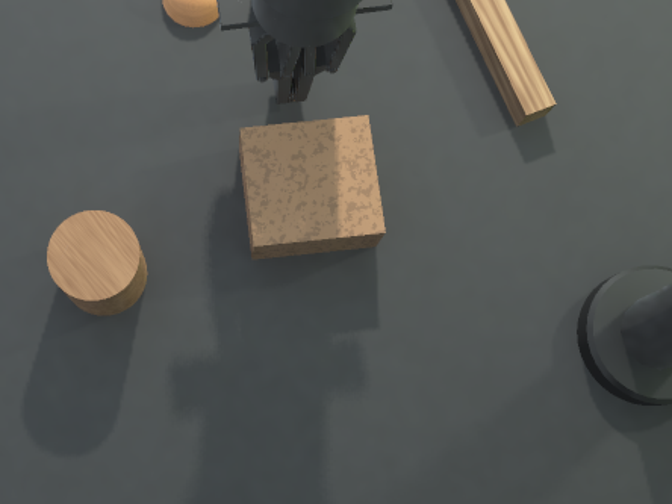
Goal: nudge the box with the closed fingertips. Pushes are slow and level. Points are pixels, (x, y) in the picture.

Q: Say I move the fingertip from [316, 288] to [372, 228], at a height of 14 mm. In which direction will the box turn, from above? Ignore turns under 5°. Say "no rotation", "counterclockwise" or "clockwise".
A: counterclockwise
